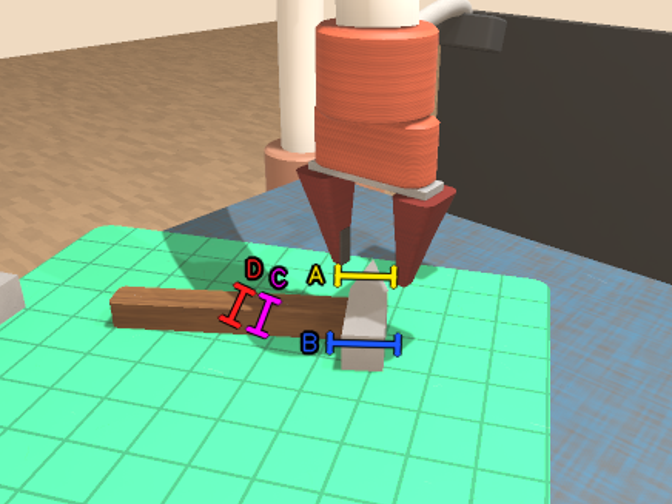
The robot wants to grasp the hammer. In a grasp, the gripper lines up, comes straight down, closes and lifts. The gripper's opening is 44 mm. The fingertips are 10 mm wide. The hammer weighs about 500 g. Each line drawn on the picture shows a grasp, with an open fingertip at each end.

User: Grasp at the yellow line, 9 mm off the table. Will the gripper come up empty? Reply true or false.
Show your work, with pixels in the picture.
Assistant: Open fingertips: (337, 275) and (393, 276)
Way in: clear.
The fingers overlap it by 17 mm from their tips.
They only catch its edge, so the first finger pushes it aside.
Answer: true
